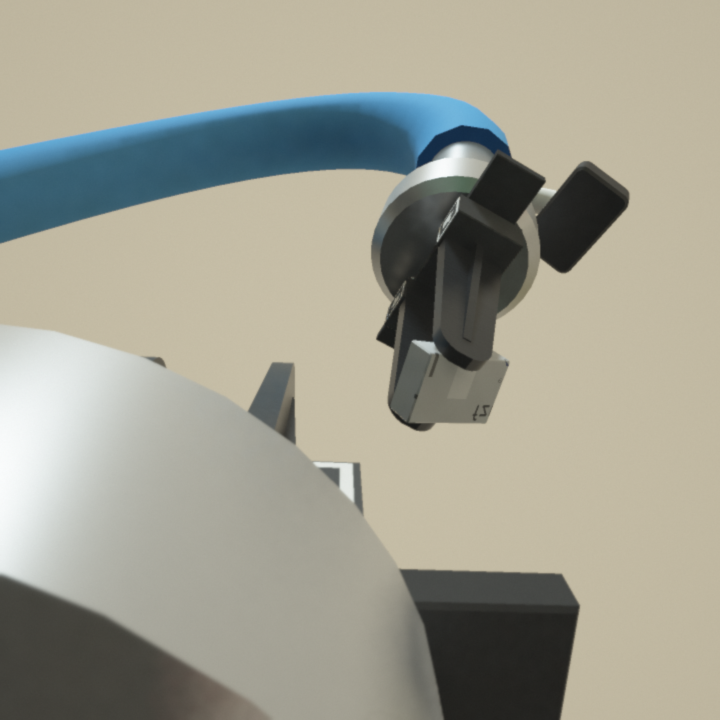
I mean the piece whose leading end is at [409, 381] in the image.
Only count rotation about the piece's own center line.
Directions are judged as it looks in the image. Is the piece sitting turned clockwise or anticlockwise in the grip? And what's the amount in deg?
anticlockwise, 23 deg

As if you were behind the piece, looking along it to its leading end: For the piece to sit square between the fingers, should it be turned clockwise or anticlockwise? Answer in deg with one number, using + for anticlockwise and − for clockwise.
23

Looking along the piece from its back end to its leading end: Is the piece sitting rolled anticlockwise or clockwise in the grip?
clockwise

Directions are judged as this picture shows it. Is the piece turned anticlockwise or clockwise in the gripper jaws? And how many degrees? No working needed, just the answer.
anticlockwise, 23 deg
